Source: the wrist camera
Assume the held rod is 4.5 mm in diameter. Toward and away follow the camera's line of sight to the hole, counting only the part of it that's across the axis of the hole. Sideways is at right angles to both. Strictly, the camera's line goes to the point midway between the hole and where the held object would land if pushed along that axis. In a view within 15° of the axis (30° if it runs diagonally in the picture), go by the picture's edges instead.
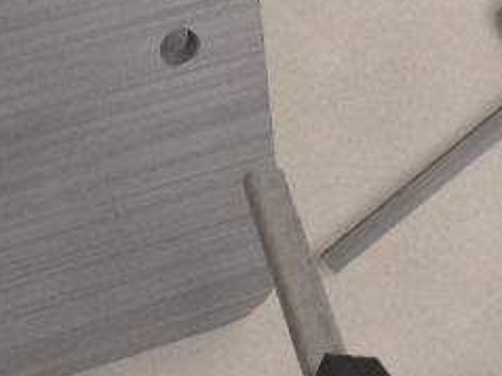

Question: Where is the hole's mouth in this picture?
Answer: (179, 48)

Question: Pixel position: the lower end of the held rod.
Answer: (263, 179)

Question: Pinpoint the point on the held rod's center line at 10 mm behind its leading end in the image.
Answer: (290, 259)

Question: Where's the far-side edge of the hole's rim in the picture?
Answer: (190, 60)

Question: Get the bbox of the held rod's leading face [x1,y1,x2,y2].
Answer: [242, 165, 284, 192]

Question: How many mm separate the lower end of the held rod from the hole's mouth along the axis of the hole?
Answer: 29.1 mm

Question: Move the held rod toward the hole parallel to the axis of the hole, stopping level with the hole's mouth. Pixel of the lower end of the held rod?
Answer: (166, 62)

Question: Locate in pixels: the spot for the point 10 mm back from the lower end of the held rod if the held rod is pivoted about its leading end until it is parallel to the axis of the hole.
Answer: (306, 232)

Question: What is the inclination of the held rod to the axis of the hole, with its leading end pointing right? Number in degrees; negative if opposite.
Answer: 18

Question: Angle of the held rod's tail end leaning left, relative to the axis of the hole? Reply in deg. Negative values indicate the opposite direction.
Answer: 18

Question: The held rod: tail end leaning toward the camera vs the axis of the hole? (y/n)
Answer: no

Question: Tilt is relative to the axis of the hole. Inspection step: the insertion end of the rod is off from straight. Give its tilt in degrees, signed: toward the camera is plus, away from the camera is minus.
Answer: 12°

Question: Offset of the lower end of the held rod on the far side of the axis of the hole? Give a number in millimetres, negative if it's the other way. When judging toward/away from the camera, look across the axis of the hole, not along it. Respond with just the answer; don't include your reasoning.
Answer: 0.3
